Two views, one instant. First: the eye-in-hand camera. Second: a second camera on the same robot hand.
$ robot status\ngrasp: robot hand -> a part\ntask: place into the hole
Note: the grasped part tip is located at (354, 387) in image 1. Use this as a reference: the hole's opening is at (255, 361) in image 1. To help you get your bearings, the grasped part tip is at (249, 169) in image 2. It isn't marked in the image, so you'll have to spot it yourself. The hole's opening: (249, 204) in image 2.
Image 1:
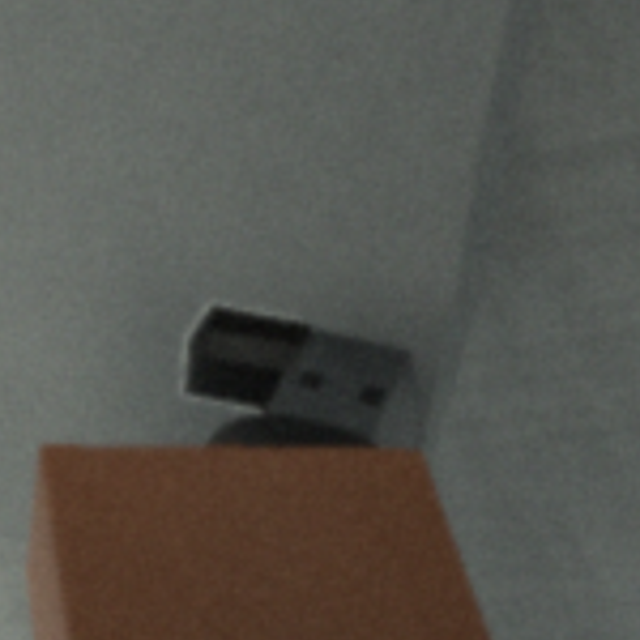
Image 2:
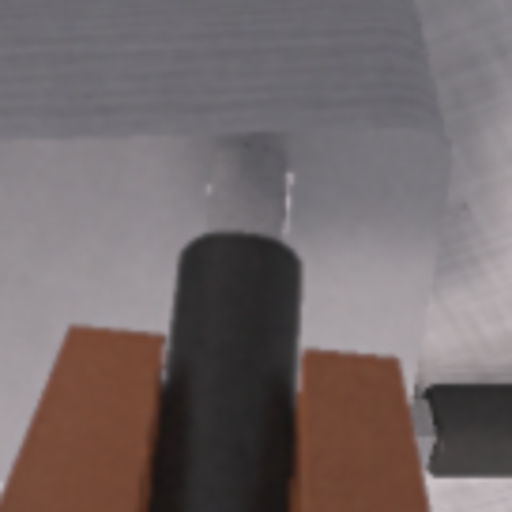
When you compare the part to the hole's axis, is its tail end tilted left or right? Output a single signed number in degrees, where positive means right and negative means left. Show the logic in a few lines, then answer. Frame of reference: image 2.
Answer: Tip at (249, 169)
30 mm back along its center line: (224, 442)
If it were straight, that would be at (276, 434)
The difference has a component of 52.1 px left
At about 11.53 px/mm, that's 52.1 / 11.53 = 4.5 mm
Its tail end leans asin(4.5 / 30) = 9° that way, so its tip points right
=> -9

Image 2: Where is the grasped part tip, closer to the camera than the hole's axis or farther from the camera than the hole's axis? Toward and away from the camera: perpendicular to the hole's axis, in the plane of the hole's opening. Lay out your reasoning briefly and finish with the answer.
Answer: Image 2: tip at (249, 169), hole at (249, 204)
Image 1: tip at (354, 387), hole at (255, 361)
Let g be the gap along the axis, d the offset away from image 2's camera, and s the offset to the right in image 2
s ≈ 0.4 mm
In image 2 it looks -3.4 mm out along the axis: 0.77 g + 0.64 d = -3.4
In image 1 it looks 6.1 mm across the axis (right is positive): -0.96 d + 0.27 s = 6.1
Solving: g = 0.8 mm, d = -6.2 mm
=> closer

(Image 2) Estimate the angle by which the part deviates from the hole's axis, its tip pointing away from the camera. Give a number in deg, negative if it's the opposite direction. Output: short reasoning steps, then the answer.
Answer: If it were straight, the part would be seen about 49° from end-on
It's seen about 51° from end-on
Its tail end leans 51 - 49 = 2° farther from the camera, so its tip points closer to the camera
=> -2

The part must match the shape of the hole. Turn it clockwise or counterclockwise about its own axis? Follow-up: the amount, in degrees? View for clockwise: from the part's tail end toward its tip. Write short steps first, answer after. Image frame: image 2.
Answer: Across its tip, its midline runs from (213, 166) to (285, 173)
Matched to the hole, that would run from (213, 166) to (285, 172)
So it's rolled about 1° clockwise
=> counterclockwise, 1°
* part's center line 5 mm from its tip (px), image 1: (333, 432)
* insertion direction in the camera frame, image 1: [0.35, -0.72, 0.60]
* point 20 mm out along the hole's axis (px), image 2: (265, 369)
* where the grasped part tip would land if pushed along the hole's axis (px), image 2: (248, 164)
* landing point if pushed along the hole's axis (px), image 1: (357, 378)
